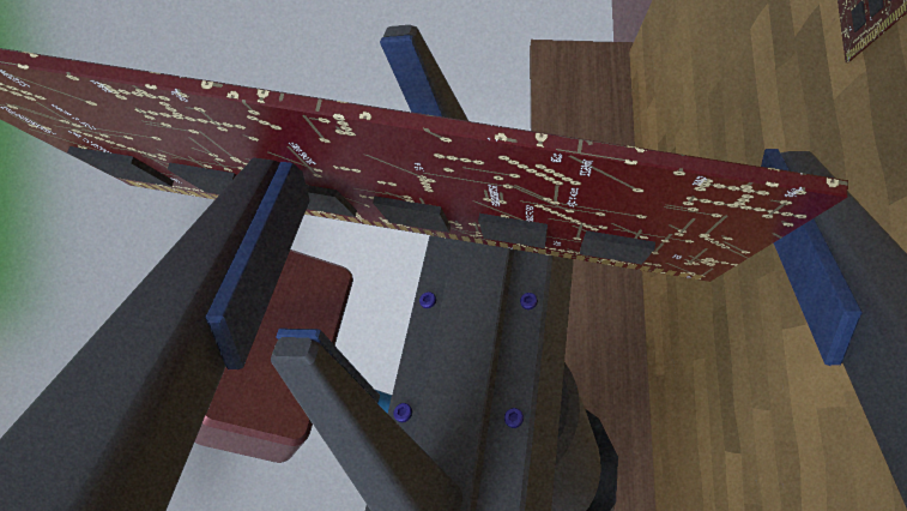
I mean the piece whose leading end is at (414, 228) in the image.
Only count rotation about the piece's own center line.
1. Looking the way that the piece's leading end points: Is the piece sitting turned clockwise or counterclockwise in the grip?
Clockwise
